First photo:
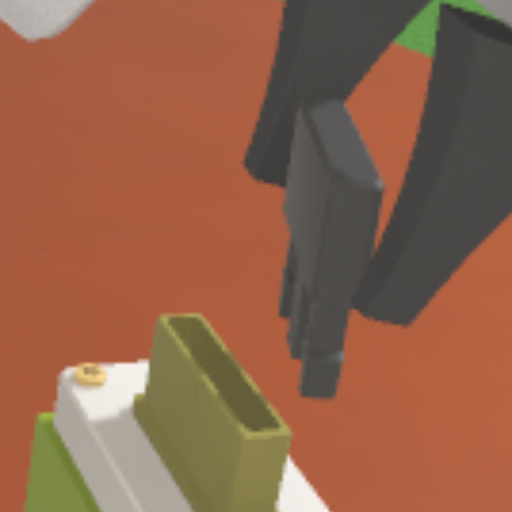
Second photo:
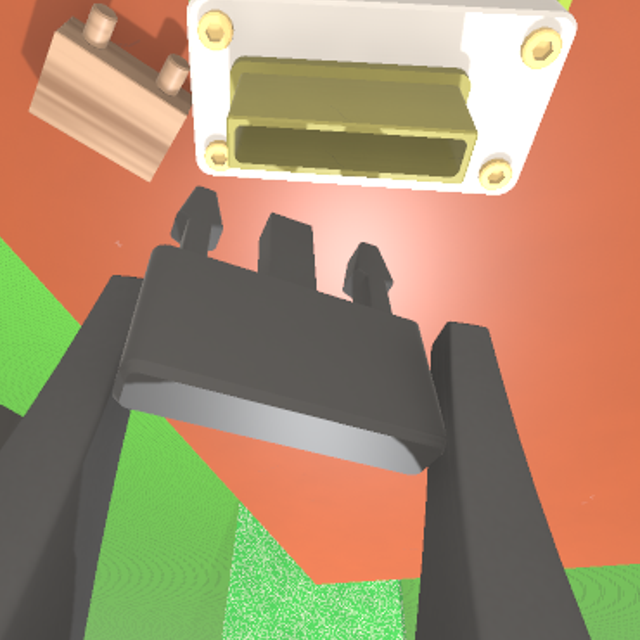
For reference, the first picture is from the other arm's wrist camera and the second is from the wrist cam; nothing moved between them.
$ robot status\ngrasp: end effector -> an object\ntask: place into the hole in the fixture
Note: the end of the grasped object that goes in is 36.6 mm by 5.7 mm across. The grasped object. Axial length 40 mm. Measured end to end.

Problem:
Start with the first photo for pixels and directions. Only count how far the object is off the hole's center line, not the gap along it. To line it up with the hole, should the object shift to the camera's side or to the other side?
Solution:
the other side
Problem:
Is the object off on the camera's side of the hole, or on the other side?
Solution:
the camera's side
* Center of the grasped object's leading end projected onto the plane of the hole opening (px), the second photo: [288, 202]
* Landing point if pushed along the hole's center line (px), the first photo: [296, 393]
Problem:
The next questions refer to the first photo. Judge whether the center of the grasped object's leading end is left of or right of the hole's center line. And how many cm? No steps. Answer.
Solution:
Right, 1.37 cm
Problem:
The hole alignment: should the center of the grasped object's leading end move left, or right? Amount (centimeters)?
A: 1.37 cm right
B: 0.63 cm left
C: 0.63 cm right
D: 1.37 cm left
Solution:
D
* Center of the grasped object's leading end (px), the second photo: [285, 230]
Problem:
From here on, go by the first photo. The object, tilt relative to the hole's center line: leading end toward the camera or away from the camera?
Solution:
Toward
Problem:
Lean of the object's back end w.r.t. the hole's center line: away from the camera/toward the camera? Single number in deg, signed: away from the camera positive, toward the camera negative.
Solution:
3
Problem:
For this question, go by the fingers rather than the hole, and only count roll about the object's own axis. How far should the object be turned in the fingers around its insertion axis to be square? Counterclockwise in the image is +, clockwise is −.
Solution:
17°
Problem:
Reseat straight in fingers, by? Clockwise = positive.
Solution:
-17°
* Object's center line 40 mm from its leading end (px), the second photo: [287, 428]
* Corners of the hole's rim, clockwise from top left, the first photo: [164, 318], [197, 316], [283, 428], [247, 432]
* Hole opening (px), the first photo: [221, 370]
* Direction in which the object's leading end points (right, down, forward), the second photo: [0.03, -0.70, 0.71]
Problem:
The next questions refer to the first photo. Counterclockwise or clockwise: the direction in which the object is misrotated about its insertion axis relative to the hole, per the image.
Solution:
clockwise
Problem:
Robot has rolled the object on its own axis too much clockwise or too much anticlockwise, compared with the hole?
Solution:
clockwise
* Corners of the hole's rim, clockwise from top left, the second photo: [234, 124], [469, 139], [457, 177], [234, 162]
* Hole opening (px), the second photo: [347, 151]
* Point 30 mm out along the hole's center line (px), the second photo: [351, 264]
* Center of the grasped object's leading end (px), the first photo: [304, 352]
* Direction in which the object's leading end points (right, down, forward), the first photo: [-0.06, 0.92, 0.39]
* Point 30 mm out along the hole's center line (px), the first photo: [248, 222]
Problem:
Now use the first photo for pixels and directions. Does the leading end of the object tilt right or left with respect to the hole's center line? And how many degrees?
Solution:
Right, 2°
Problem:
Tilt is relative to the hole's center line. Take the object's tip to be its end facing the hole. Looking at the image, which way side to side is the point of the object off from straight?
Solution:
Right
